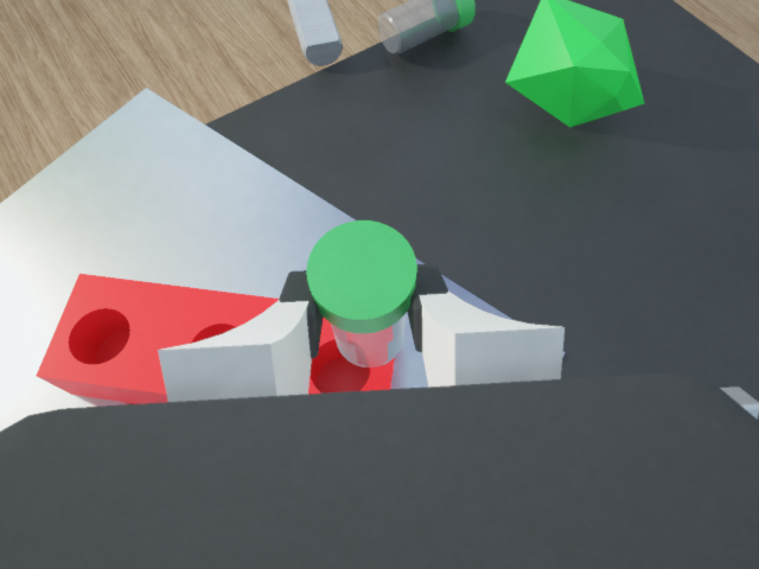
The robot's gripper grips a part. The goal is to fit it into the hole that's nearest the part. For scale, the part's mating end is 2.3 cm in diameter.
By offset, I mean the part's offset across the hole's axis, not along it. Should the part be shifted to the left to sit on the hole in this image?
Yes

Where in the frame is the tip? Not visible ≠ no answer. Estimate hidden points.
(370, 335)

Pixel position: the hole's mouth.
(340, 367)

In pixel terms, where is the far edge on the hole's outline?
(337, 339)

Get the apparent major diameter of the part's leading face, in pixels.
61 px

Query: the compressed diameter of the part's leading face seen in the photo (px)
58 px

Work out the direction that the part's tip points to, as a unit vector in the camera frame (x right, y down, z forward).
[0.02, 0.41, 0.91]

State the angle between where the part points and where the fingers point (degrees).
44°

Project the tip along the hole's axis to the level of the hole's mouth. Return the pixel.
(370, 363)
